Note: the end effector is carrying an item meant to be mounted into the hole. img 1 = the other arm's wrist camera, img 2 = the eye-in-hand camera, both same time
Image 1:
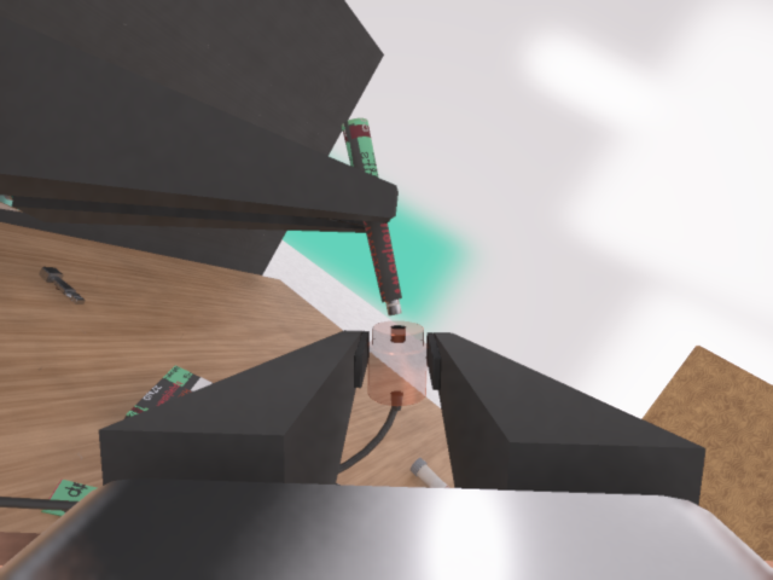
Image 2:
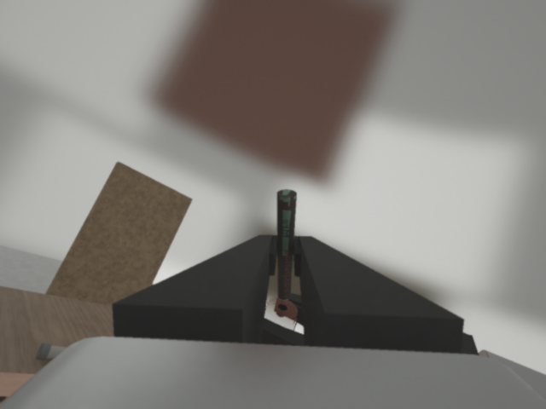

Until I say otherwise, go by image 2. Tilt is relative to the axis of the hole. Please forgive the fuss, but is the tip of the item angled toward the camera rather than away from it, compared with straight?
No
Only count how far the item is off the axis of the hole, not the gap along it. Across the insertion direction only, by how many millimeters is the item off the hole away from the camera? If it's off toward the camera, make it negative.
-1.1 mm
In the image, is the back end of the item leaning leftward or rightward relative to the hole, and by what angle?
Leftward, 12°
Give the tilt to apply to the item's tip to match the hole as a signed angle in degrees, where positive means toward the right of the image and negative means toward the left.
-12°
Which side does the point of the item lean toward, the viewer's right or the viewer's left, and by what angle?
The viewer's right, 12°
